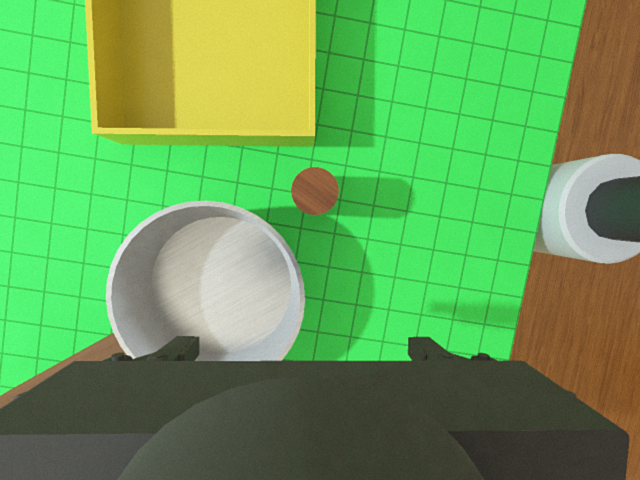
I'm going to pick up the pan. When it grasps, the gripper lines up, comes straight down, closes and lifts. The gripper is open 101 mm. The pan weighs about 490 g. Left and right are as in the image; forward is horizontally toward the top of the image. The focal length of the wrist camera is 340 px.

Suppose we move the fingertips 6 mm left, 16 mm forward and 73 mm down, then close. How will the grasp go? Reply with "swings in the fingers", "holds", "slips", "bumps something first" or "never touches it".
never touches it

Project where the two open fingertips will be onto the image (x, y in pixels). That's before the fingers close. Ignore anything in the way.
(223, 281) and (368, 282)

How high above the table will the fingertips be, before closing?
55 mm

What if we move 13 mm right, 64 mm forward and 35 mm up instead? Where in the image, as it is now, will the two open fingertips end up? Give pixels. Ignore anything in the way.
(201, 211) and (473, 215)

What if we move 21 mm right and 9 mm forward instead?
(243, 327) and (450, 327)
